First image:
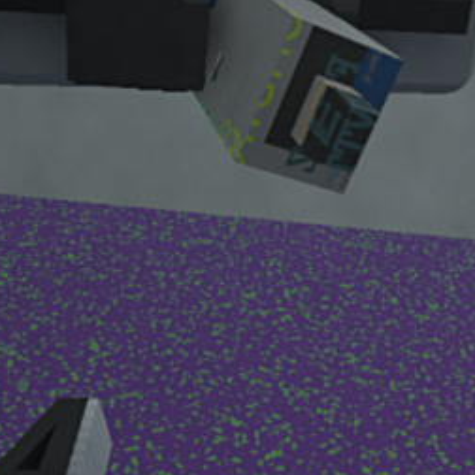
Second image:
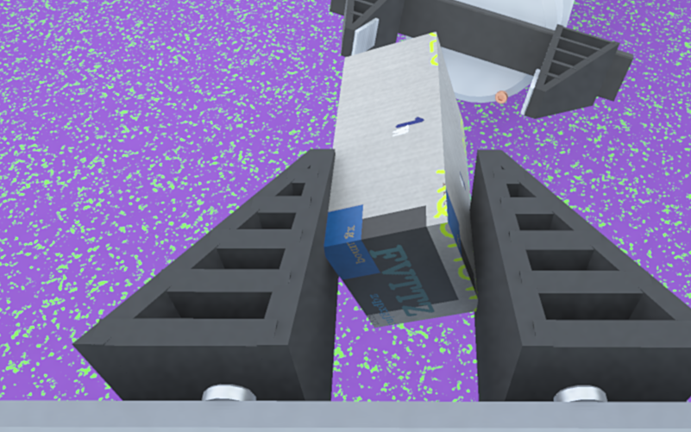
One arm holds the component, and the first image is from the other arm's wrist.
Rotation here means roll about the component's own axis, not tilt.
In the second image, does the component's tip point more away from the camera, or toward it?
Away
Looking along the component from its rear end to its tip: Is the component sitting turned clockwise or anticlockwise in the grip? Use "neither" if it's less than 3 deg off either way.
Anticlockwise
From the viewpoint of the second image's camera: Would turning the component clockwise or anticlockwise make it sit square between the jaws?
Clockwise
